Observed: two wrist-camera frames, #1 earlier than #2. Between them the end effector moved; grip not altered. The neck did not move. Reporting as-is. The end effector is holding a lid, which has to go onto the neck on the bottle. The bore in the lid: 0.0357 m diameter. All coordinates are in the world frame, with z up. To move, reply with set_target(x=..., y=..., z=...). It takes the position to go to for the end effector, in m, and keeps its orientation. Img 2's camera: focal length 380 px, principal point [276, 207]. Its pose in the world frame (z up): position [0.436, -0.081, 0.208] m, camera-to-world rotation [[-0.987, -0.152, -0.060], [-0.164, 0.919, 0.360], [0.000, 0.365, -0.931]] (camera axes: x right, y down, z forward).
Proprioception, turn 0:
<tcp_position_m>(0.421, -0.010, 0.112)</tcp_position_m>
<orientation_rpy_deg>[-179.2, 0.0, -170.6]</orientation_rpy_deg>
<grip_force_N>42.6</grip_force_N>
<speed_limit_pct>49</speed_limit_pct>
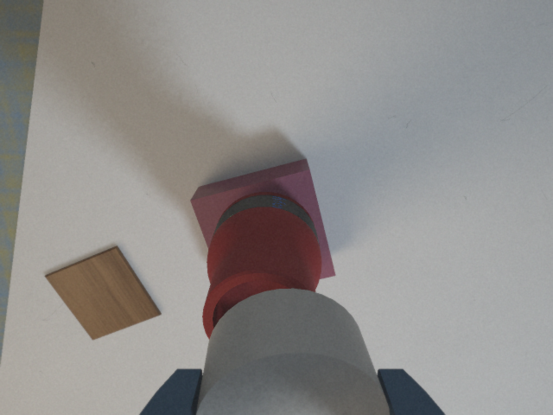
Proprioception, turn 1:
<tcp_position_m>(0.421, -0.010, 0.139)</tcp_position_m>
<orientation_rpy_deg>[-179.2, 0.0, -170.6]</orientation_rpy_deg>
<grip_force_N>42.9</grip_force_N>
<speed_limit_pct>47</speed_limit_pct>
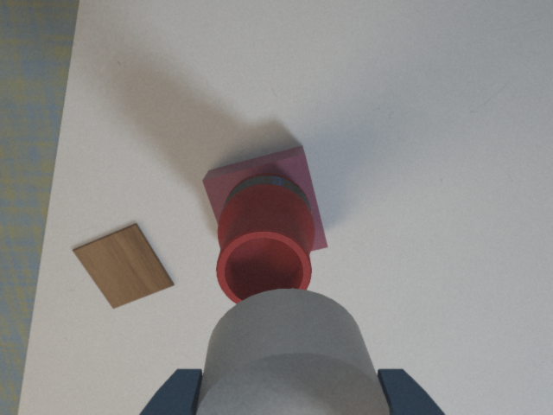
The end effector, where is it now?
(0.421, -0.010, 0.139)
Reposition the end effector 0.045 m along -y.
set_target(x=0.421, y=-0.055, z=0.139)
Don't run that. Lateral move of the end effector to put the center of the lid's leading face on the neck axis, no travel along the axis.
set_target(x=0.428, y=-0.009, z=0.139)
